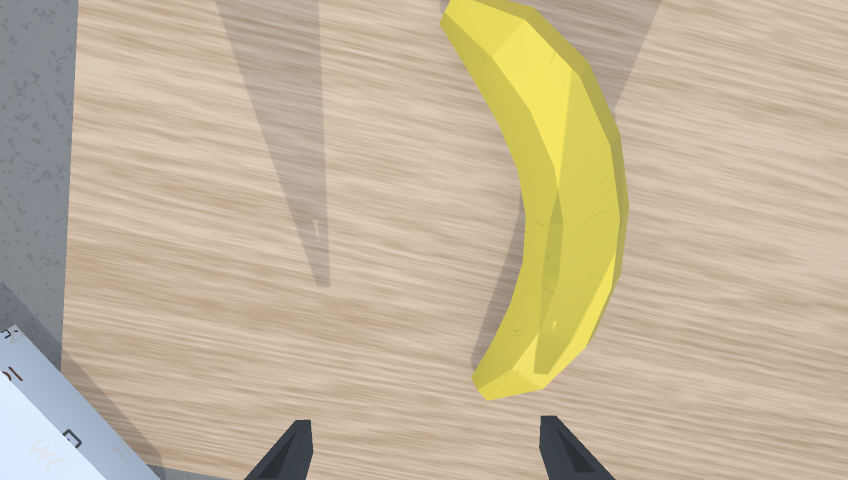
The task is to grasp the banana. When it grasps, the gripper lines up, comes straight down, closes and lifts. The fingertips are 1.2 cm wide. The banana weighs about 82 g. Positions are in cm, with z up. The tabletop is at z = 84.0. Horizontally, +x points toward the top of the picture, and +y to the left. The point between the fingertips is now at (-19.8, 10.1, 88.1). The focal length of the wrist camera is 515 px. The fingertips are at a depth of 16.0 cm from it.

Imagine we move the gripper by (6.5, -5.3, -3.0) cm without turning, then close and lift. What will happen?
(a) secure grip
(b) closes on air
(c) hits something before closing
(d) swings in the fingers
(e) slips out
a

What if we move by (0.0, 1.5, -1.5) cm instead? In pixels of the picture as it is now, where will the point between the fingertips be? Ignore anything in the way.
(381, 406)
